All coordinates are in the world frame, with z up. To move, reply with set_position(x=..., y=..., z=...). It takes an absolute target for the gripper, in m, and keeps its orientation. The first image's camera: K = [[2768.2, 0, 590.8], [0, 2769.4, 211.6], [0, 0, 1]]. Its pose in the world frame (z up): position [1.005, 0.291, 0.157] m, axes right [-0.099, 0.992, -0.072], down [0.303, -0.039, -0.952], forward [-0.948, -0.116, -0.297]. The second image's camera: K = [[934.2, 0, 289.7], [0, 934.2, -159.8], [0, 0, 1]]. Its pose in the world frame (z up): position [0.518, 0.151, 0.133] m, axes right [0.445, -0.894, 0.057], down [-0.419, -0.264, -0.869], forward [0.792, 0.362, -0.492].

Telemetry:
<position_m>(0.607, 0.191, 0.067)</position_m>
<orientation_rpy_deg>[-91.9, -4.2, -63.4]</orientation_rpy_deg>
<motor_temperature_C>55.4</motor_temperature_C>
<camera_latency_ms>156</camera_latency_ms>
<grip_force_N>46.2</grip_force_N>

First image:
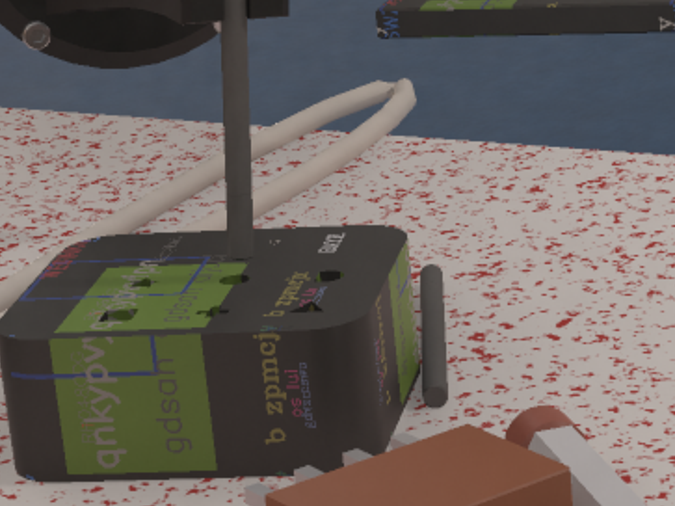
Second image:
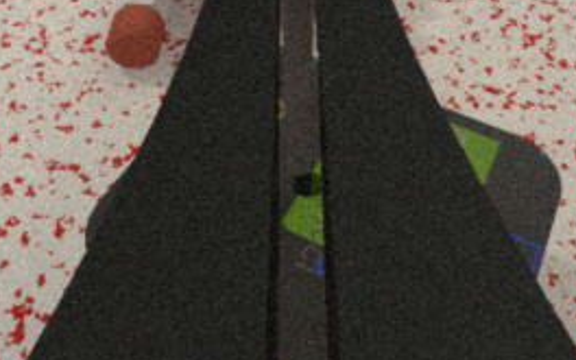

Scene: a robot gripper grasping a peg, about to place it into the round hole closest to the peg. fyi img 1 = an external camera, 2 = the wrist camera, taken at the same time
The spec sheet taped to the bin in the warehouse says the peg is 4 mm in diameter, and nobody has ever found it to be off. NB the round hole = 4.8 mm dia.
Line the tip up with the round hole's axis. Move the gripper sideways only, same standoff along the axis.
set_position(x=0.608, y=0.190, z=0.067)
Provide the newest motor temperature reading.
55.4 C
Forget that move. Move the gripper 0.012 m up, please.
set_position(x=0.607, y=0.191, z=0.079)
